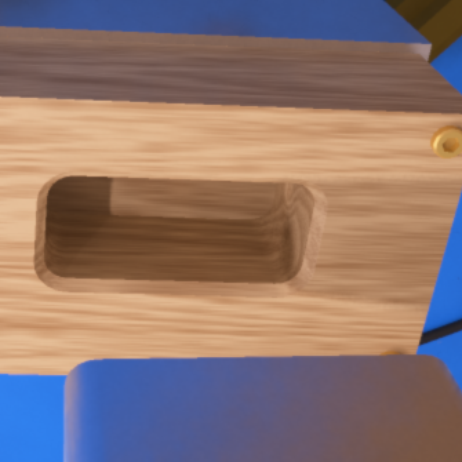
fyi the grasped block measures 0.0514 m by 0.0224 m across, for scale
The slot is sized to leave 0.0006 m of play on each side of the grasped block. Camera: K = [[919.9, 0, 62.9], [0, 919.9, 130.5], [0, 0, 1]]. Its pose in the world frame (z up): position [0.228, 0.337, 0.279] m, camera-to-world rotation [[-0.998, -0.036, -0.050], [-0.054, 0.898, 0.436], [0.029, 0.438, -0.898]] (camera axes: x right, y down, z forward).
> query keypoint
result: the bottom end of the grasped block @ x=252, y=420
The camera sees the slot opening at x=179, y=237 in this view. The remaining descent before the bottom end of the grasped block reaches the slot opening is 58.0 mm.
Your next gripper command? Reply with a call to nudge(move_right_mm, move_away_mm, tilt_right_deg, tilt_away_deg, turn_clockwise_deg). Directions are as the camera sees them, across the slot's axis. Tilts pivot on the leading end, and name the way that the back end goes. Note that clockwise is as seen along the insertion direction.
nudge(-3.4, 6.8, 0, 0, 3)

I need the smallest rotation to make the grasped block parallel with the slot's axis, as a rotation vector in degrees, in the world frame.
[0, 0, 0]

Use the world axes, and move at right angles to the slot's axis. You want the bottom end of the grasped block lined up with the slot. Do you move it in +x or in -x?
+x

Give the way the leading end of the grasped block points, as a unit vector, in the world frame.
[0.00, 0.00, -1.00]

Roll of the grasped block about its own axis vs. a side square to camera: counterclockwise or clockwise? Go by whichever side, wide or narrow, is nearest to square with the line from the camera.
clockwise
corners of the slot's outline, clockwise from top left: x=48, y=179, x=321, y=189, x=301, y=290, x=42, y=283
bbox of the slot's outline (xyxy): [42, 179, 321, 290]
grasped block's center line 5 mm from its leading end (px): x=260, y=448
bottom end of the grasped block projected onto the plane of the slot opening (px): x=188, y=203
